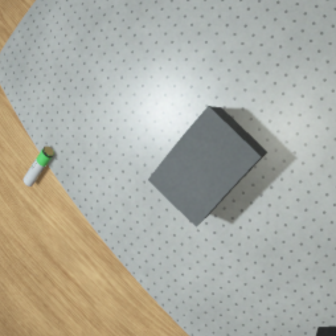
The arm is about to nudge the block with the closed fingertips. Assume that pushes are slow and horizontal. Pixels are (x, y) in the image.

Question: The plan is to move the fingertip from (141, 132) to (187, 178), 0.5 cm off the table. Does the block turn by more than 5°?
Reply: Yes.
